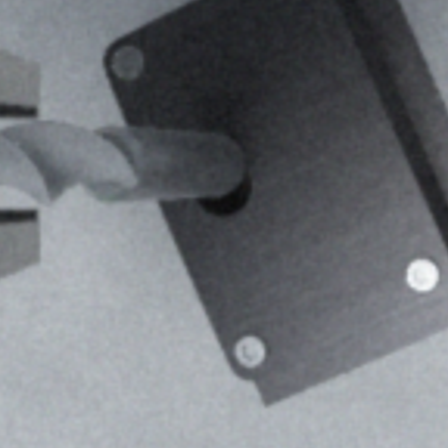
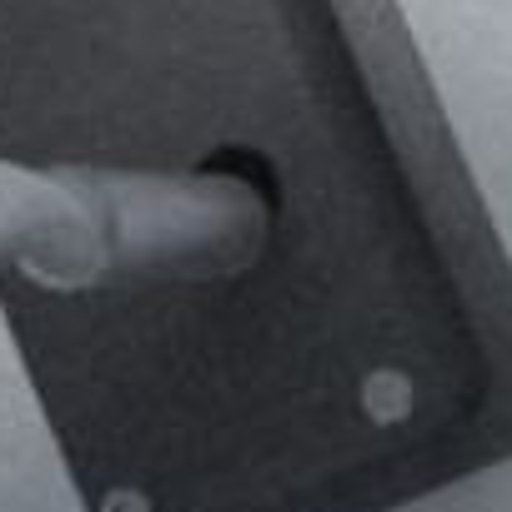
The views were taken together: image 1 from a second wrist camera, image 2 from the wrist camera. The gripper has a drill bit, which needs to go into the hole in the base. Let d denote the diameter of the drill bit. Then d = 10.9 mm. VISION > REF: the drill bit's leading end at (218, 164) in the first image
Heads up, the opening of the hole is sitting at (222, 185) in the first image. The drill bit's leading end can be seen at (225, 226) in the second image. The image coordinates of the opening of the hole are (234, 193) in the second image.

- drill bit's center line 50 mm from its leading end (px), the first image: (96, 164)
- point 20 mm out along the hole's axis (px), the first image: (184, 188)
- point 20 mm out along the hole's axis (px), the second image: (169, 189)
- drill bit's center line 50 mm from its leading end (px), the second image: (44, 227)
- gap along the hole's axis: 3 mm
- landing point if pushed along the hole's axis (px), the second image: (233, 226)
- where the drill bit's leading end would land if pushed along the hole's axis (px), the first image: (222, 164)
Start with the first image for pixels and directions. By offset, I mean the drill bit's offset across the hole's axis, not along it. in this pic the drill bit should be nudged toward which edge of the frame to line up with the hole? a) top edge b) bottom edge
b
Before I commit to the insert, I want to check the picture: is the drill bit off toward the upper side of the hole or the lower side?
It's off toward the upper side in the picture.
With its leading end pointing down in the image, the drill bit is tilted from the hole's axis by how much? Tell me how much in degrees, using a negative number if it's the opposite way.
+0.2
